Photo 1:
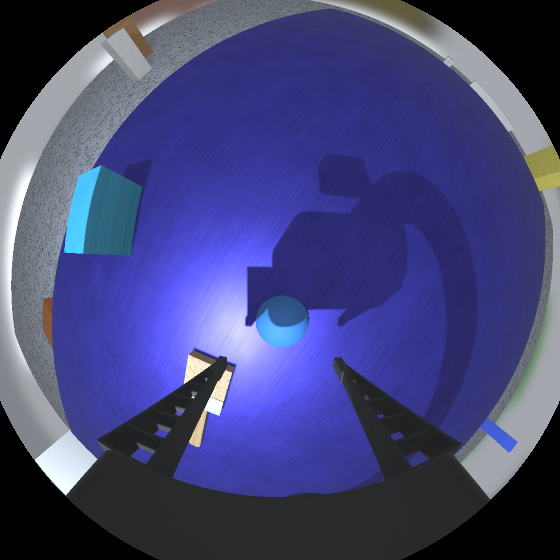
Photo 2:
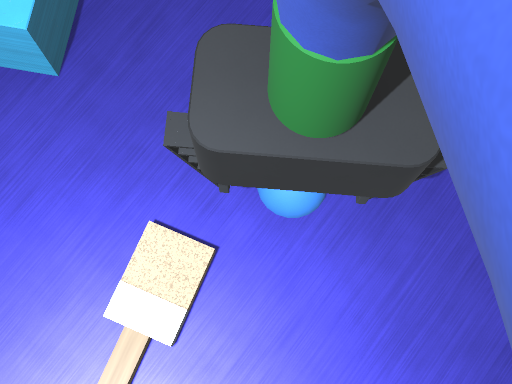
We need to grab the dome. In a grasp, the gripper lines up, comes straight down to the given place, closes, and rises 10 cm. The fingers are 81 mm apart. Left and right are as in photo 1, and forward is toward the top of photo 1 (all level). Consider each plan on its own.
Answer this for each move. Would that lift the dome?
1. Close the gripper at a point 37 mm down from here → No.
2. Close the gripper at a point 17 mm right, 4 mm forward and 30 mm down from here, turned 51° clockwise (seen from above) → No.
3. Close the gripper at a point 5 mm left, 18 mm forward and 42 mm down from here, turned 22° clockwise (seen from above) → Yes.
